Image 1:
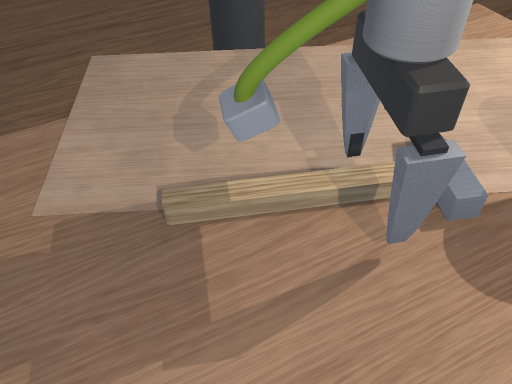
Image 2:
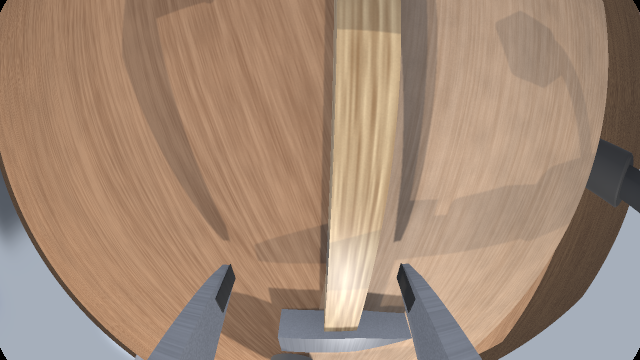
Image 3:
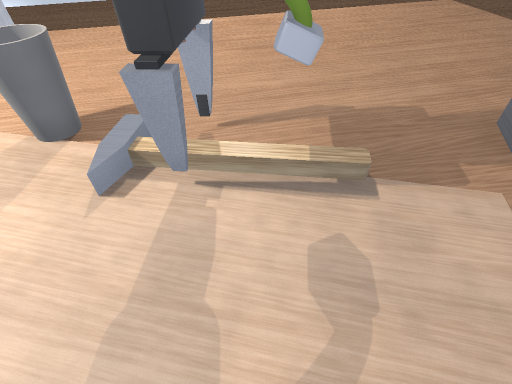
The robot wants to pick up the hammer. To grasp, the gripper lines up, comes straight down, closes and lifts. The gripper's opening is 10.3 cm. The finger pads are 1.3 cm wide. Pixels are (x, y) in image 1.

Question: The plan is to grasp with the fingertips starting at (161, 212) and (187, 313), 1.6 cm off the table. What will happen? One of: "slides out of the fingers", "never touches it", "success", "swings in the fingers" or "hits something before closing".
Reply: hits something before closing
